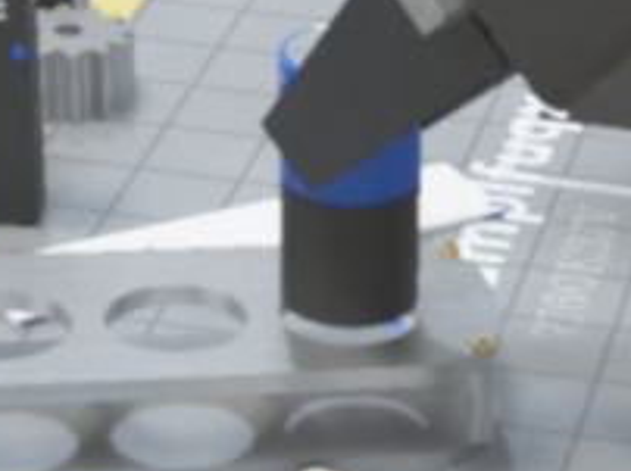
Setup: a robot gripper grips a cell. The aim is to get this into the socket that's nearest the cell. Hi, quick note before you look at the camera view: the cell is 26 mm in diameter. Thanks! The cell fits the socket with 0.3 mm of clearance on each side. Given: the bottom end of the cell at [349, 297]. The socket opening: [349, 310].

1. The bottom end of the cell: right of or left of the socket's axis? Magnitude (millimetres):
0.0 mm
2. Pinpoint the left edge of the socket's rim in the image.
[277, 309]
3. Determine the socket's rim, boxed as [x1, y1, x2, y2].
[277, 278, 419, 344]
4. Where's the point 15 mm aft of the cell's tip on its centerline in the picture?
[349, 225]
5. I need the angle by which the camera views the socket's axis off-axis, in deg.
62
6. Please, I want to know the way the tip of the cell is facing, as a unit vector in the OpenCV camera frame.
[-0.09, 0.83, 0.55]
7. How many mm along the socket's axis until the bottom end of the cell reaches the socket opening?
3.0 mm
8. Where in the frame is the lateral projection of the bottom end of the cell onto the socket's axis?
[349, 296]
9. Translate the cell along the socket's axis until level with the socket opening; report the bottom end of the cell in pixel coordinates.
[349, 311]
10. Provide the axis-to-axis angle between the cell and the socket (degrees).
0
